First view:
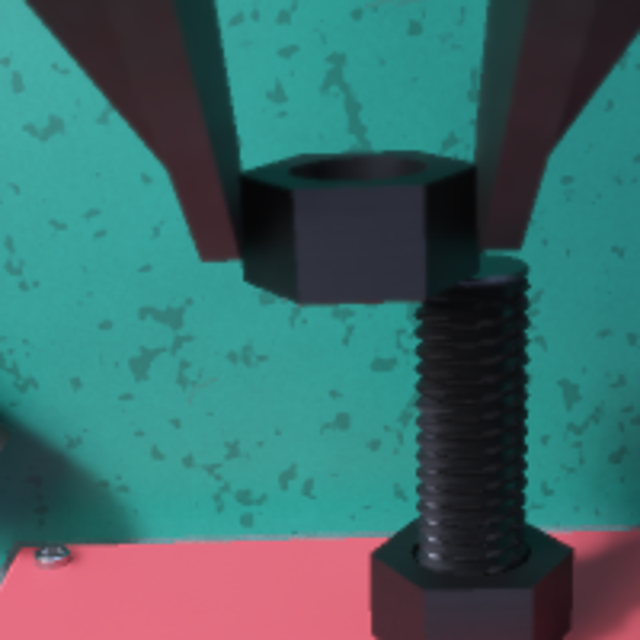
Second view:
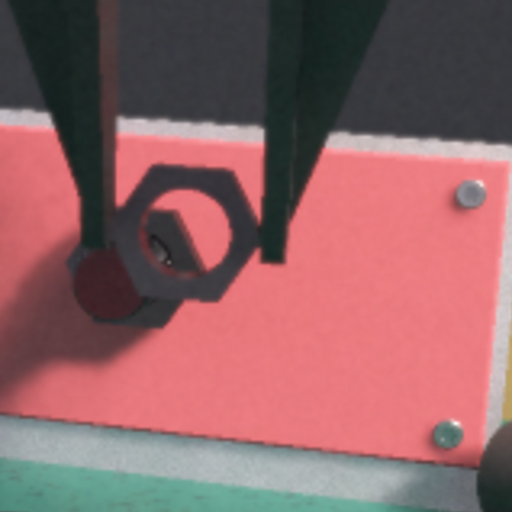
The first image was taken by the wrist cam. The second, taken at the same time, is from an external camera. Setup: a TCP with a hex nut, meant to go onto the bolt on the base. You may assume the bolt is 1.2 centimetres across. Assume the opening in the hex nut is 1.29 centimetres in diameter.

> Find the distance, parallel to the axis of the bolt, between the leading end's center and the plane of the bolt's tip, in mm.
1.2 mm
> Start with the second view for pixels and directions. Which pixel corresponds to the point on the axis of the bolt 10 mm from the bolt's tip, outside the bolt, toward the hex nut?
(102, 289)
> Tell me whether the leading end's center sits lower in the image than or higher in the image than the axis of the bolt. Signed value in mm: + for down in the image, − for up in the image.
-8.5
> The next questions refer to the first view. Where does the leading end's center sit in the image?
(361, 278)
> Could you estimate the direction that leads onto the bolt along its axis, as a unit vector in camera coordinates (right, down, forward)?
[0.03, 0.92, 0.39]
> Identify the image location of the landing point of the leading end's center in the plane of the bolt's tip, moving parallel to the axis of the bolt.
(361, 291)
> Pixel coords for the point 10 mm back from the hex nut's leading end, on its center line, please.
(357, 170)
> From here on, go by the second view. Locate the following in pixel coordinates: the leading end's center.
(189, 229)
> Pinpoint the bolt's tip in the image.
(110, 283)
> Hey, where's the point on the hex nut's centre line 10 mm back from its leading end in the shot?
(184, 234)
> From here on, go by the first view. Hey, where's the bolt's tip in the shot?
(472, 265)
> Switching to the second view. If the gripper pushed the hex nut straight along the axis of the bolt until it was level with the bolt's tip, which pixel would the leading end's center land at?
(190, 229)
